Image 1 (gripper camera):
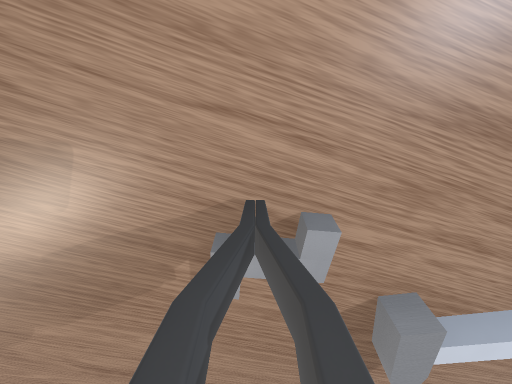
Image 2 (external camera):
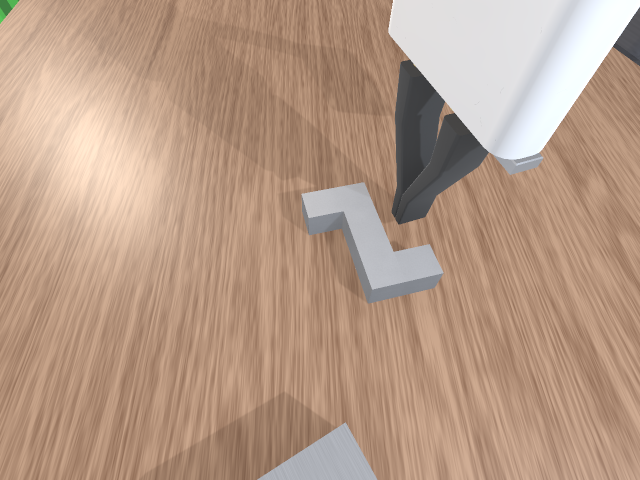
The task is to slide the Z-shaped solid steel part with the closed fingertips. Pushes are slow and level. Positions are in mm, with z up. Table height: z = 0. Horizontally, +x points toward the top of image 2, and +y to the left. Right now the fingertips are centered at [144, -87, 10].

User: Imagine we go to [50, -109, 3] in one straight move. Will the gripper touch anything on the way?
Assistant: Yes.
